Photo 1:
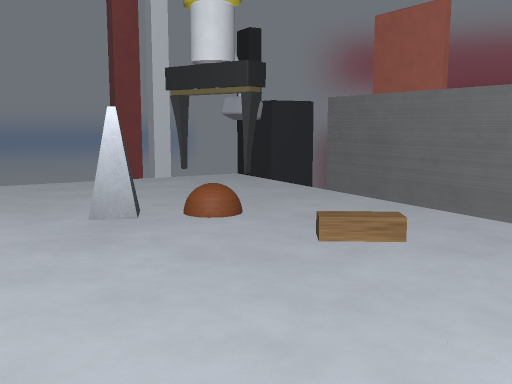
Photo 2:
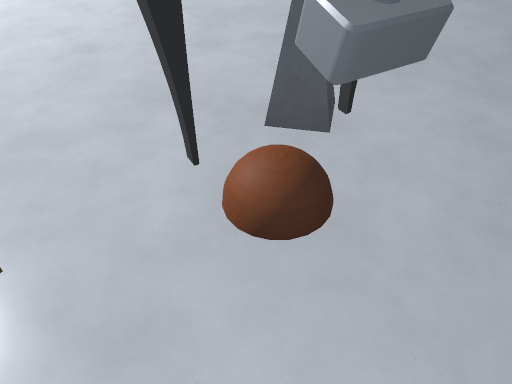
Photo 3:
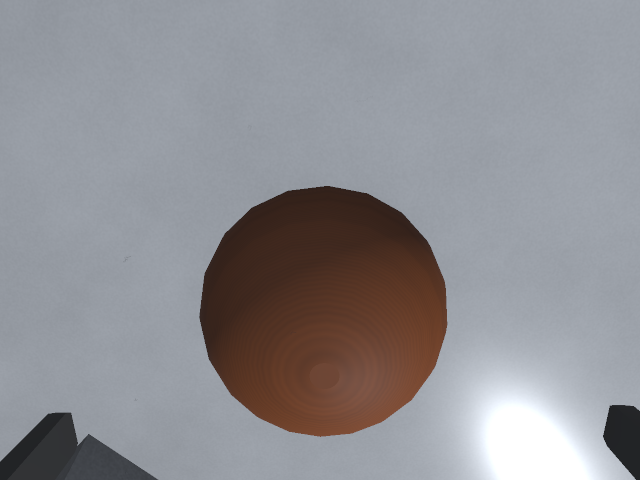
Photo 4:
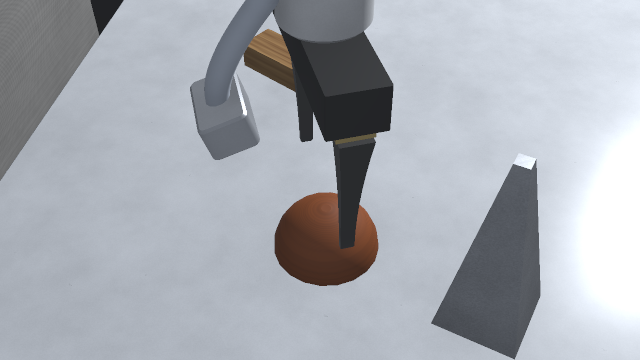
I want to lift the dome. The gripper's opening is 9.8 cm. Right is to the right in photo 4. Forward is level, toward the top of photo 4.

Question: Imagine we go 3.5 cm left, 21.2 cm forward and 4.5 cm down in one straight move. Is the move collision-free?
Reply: No.
